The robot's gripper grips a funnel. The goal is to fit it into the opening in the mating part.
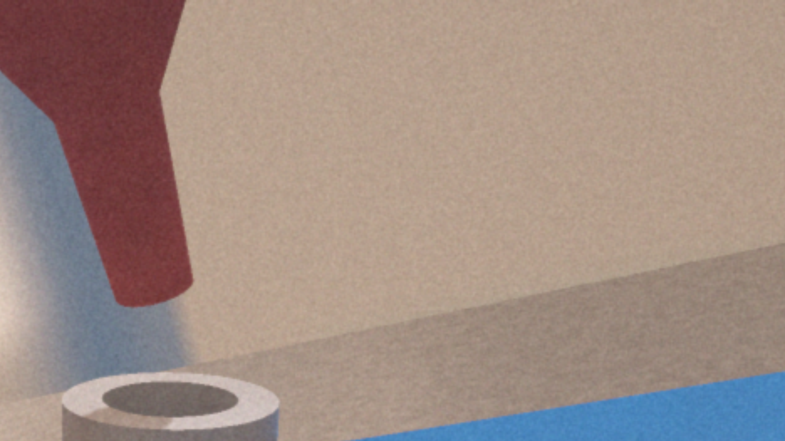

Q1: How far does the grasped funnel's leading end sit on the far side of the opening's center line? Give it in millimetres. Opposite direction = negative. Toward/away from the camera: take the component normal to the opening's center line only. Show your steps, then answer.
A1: Leading end at [154, 289], opening at [170, 398]
Gap along the axis ≈ 16.3 mm
Pushed straight in, it lands at [152, 395]
Its miss has a component of 2.2 px away from the camera
Scale that way ≈ 1.72 px/mm
Offset = 2.2 / 1.72 = 1.3 mm
Final answer: +1.3
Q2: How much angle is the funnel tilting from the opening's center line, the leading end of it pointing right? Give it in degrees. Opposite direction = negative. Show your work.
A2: Leading end at [154, 289]
30 mm back along its center line: [100, 84]
If it were straight, that would be at [156, 73]
The difference has a component of 54.6 px left
At about 7.34 px/mm, that's 54.6 / 7.34 = 7.4 mm
Its rear end leans asin(7.4 / 30) = 14° that way, so its leading end points right
Final answer: +14
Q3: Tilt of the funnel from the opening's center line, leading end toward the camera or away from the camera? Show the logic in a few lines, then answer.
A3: If it were straight, the funnel would be seen about 81° from end-on
It's seen about 69° from end-on
Its rear end leans 81 - 69 = 12° toward the camera, so its leading end points away from the camera
Final answer: Away
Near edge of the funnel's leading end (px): [155, 304]
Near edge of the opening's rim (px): [170, 417]
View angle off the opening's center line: 75 deg
